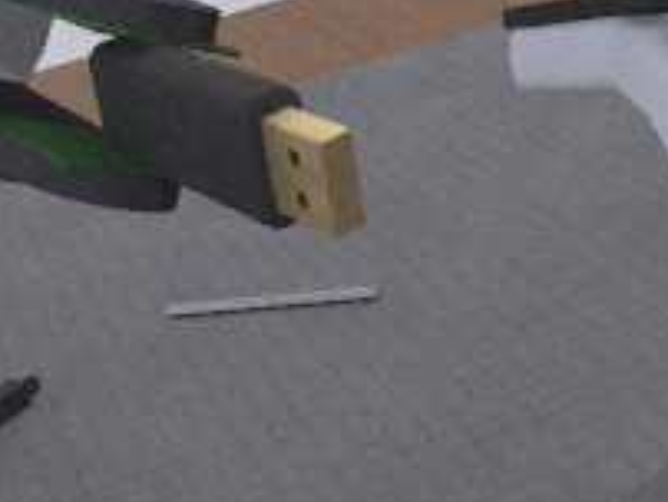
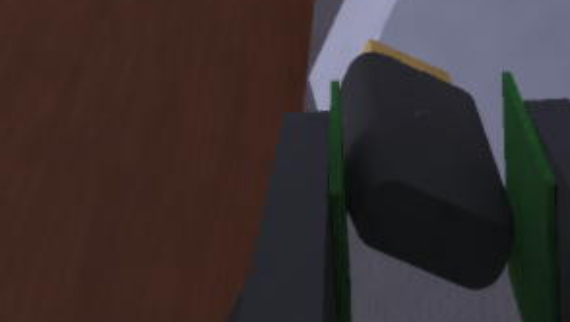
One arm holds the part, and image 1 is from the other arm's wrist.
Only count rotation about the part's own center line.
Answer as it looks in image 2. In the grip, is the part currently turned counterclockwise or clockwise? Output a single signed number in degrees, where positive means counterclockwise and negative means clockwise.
-28
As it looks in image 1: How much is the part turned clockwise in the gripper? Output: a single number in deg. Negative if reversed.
-28
